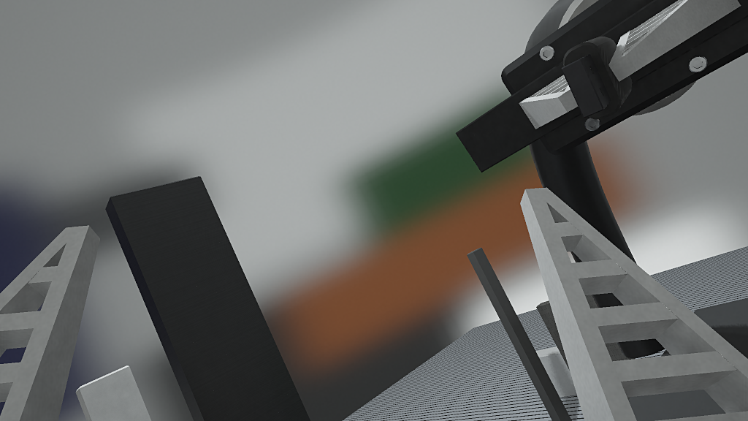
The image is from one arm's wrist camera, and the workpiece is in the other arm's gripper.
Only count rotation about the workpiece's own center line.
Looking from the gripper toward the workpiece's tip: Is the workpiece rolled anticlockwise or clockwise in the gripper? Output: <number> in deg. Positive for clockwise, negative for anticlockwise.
-7
